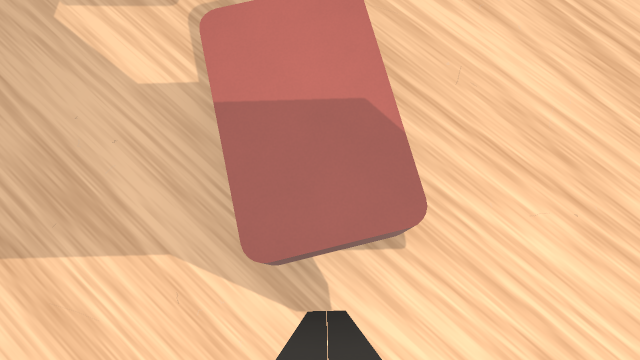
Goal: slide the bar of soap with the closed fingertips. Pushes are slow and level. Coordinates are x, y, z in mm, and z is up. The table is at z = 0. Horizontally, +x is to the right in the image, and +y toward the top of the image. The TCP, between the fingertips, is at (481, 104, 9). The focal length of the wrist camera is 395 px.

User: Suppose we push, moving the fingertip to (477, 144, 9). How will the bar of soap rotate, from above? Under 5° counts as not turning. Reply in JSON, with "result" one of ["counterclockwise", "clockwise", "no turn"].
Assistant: {"result": "no turn"}

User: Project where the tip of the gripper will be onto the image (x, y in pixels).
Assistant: (314, 202)

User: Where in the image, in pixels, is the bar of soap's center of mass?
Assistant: (307, 124)

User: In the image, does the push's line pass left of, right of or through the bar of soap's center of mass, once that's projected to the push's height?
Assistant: Through it

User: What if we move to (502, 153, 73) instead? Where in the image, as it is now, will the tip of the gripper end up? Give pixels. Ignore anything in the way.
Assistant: (428, 101)

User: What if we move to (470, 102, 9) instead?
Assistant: (293, 326)

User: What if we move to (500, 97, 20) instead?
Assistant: (390, 347)
